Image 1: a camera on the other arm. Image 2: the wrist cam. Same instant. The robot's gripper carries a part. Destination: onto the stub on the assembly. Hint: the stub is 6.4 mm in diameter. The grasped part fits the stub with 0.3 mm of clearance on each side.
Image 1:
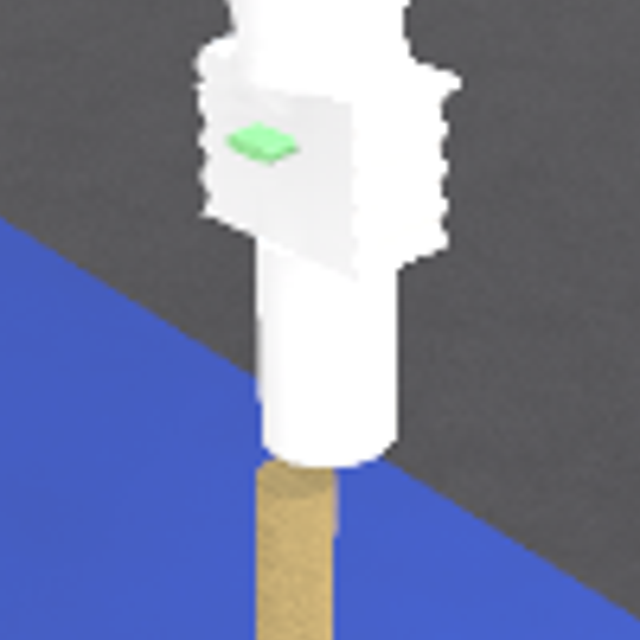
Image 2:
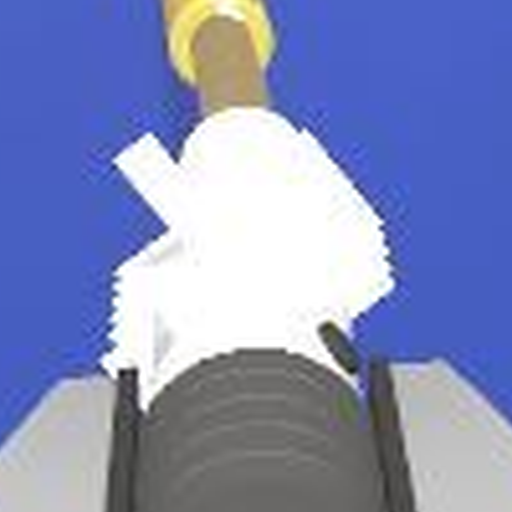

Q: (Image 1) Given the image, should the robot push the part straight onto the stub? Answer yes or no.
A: No. Swing the part's tail end 2 degrees right and 3 degrees toward the camera, pivoting on its leading end. Shift the part 2.6 mm left and 1.2 mm toward the camera. Then guide it straight on.
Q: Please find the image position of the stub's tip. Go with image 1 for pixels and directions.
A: [295, 476]
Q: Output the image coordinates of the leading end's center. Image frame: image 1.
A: [328, 437]
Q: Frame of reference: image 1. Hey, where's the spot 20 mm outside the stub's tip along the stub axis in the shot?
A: [297, 252]
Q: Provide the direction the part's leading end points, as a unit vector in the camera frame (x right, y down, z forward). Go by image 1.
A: [0.05, 0.83, 0.56]
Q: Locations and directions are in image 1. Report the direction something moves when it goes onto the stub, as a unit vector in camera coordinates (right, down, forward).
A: [0.01, 0.80, 0.60]
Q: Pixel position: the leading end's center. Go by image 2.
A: [244, 169]
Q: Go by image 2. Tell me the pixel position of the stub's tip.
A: [254, 190]
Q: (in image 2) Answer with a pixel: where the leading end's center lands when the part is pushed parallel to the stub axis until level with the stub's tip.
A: [242, 159]
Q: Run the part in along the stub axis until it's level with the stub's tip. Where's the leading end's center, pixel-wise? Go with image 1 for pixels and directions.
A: [327, 468]
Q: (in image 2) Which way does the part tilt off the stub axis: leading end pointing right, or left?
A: Right
